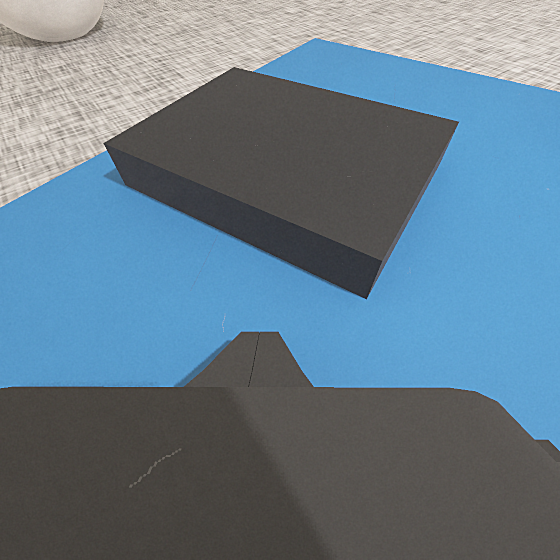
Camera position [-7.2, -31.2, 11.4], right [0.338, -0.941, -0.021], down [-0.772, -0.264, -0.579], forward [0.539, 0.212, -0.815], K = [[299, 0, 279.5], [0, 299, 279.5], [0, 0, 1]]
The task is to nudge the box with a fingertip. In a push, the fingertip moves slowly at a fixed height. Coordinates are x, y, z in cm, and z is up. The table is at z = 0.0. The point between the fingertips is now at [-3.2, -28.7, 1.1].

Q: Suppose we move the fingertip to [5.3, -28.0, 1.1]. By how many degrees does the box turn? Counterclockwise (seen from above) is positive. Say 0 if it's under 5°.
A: 13

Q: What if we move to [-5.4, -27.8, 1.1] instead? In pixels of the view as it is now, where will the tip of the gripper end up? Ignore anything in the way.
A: [210, 389]

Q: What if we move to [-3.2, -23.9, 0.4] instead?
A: [155, 311]
